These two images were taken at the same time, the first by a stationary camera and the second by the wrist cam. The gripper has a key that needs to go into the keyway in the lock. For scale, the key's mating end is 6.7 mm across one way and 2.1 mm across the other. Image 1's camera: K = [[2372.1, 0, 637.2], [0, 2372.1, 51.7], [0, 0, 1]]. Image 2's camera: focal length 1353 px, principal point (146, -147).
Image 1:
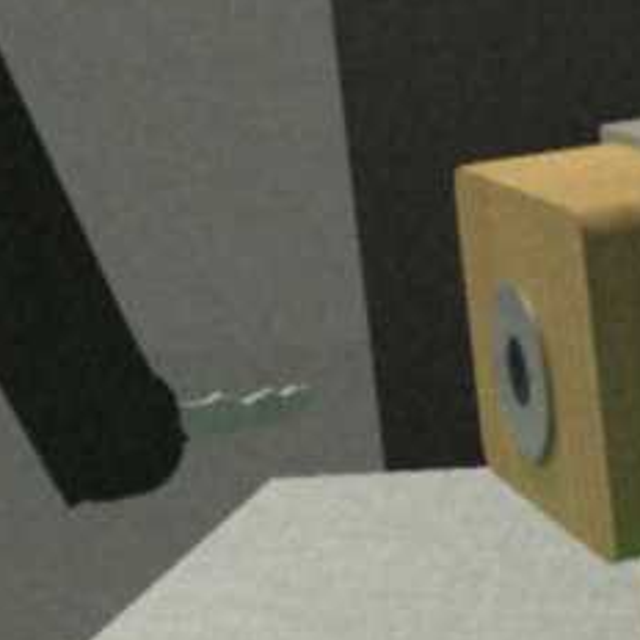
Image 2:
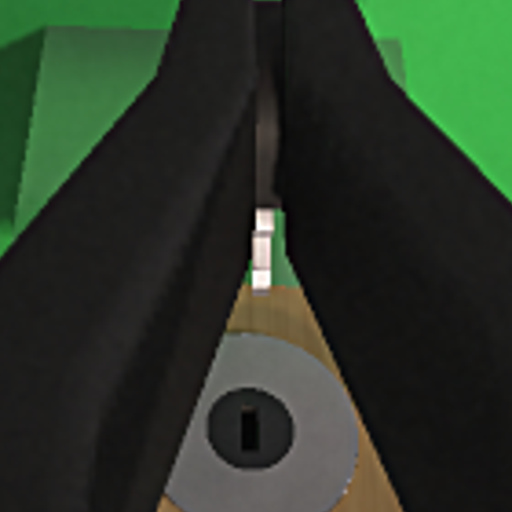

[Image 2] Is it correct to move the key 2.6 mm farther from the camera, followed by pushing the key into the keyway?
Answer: Yes. It's already straight, so go ahead.
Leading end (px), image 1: (312, 394)
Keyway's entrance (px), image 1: (518, 371)
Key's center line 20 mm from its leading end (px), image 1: (195, 418)
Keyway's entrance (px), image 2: (250, 428)
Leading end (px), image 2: (260, 289)
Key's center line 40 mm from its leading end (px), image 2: (268, 58)
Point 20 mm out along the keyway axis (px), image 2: (257, 346)
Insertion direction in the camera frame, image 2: [0.00, 0.80, 0.59]
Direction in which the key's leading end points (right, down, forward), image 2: [0.03, 0.81, 0.58]
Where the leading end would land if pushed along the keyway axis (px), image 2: (247, 445)
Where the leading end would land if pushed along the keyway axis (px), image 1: (517, 357)
